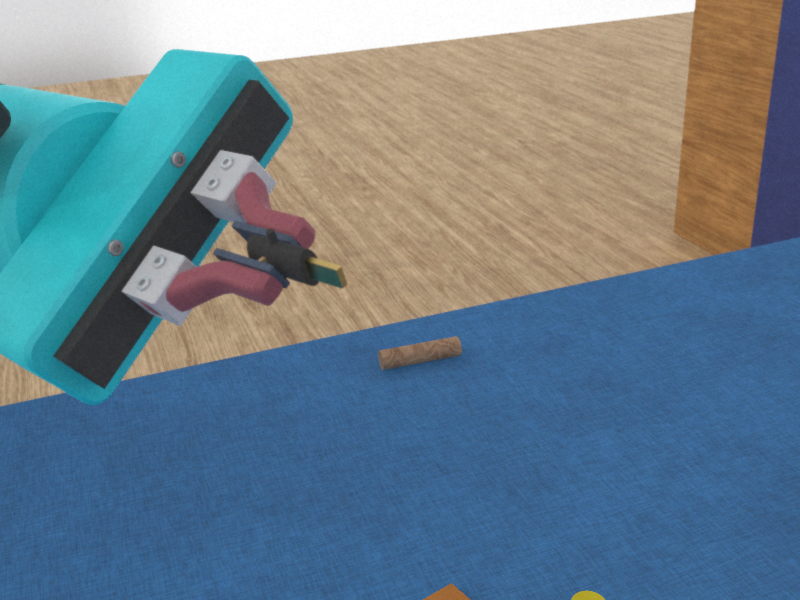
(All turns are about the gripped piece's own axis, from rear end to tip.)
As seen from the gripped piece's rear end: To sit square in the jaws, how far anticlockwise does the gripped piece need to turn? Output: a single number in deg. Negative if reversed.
-22
